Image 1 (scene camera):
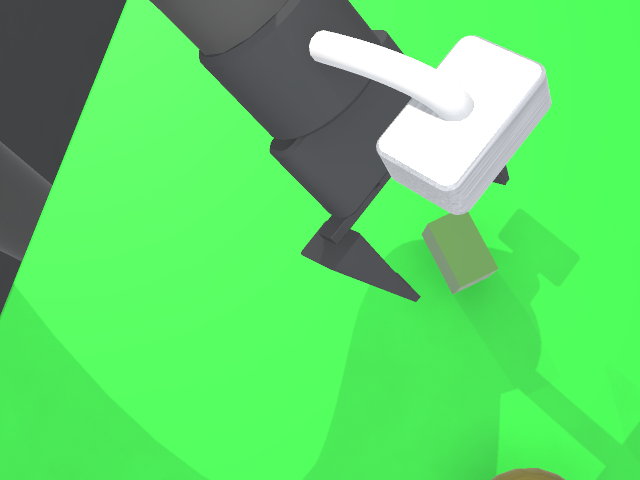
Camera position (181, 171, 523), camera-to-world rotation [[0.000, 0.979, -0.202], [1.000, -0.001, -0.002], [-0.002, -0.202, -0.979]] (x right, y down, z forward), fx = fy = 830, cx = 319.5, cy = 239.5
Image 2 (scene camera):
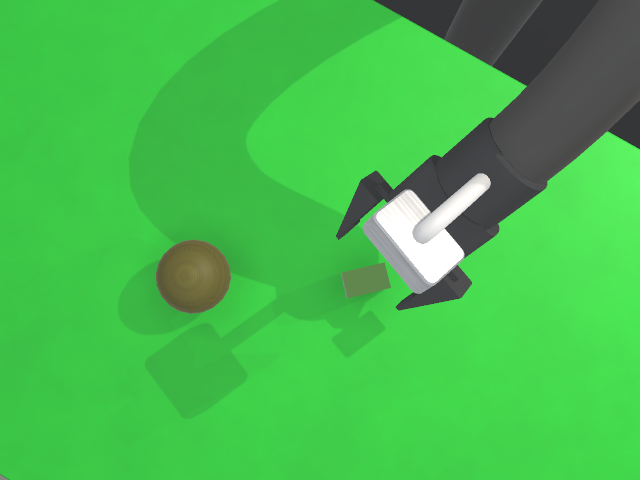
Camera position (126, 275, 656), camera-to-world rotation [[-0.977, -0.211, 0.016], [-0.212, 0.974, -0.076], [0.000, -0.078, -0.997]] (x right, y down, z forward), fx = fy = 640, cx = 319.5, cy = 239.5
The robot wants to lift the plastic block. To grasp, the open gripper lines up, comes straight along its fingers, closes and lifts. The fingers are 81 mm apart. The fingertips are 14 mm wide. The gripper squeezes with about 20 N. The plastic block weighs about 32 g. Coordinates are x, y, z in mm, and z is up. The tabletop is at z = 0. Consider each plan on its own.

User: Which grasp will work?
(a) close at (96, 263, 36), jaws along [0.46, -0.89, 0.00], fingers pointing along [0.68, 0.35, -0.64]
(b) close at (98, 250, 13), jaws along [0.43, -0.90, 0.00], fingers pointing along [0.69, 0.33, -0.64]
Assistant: (b)

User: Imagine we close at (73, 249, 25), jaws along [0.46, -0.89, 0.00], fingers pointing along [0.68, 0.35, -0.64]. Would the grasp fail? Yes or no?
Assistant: No

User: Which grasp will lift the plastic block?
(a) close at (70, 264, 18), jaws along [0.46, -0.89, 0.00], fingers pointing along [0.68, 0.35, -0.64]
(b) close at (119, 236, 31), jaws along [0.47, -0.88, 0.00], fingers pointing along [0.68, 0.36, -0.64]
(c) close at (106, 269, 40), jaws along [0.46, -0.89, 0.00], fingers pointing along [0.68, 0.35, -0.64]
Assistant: (a)

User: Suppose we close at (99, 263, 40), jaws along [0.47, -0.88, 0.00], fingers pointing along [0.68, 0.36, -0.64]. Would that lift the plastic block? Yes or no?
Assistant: No

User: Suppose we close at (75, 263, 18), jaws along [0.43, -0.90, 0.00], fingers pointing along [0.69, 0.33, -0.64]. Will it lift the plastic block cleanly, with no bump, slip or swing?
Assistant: Yes

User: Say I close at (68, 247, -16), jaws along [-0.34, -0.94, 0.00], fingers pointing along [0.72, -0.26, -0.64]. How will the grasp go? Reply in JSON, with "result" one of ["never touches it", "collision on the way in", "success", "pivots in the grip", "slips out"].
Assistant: {"result": "collision on the way in"}
